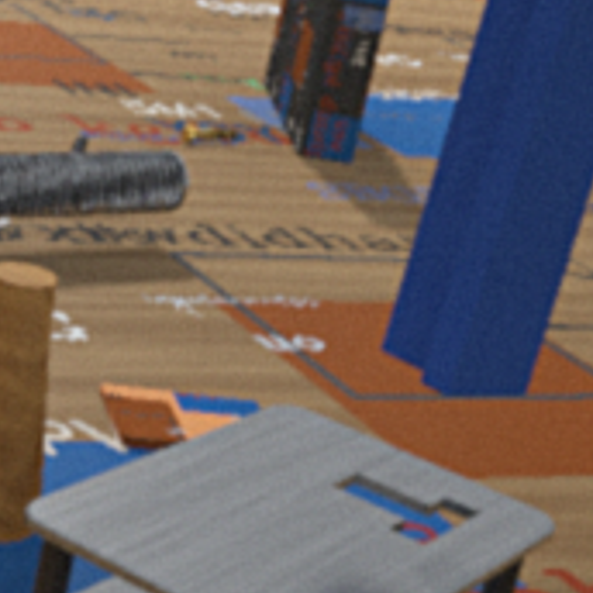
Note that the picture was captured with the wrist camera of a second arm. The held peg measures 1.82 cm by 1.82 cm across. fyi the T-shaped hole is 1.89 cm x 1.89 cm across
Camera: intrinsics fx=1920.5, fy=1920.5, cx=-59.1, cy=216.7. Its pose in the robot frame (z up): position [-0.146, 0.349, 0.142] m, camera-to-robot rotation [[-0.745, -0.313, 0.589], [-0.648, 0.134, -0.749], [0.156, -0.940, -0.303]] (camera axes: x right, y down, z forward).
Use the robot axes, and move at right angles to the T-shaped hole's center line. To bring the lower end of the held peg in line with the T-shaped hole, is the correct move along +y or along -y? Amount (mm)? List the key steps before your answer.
Move right ≈ -1.4 mm, along [-0.93, -0.38, 0.00]
Move to the far side ≈ -3.2 mm, along [0.38, -0.93, 0.00]
y: -1.4 × -0.38 + -3.2 × -0.93 = 3.5 mm
=> 3.5 mm +y
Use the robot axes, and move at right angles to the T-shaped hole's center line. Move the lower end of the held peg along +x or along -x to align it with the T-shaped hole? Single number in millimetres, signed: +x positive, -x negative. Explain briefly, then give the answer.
Move right ≈ -1.4 mm, along [-0.93, -0.38, 0.00]
Move to the far side ≈ -3.2 mm, along [0.38, -0.93, 0.00]
x: -1.4 × -0.93 + -3.2 × 0.38 = 0.1 mm
=> +0.1
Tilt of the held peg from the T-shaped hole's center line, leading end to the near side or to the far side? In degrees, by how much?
5° to the near side
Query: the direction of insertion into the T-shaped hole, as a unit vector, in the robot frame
[0.00, 0.00, -1.00]
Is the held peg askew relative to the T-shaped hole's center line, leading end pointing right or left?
left
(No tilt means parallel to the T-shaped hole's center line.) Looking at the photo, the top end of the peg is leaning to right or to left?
right
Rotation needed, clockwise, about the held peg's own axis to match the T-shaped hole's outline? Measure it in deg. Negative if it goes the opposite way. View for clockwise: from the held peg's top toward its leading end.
-15
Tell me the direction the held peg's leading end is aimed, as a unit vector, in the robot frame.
[0.01, 0.10, -0.99]
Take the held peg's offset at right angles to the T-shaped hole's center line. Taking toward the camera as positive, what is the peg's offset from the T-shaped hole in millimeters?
-3.2 mm
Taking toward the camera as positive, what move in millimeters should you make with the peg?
3.2 mm
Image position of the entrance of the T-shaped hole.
[397, 503]
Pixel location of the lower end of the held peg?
[440, 373]
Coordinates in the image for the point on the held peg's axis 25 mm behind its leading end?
[489, 217]
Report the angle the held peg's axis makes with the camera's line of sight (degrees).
76
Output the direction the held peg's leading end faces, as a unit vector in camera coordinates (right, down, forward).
[-0.23, 0.95, 0.23]
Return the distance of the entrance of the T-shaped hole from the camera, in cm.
30.6 cm
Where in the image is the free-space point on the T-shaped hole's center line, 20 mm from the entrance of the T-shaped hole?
[428, 384]
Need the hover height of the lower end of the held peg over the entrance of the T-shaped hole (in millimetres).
21.0
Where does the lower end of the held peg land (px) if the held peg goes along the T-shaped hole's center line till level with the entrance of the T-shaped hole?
[408, 497]
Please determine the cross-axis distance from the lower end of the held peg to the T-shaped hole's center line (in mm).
3.5
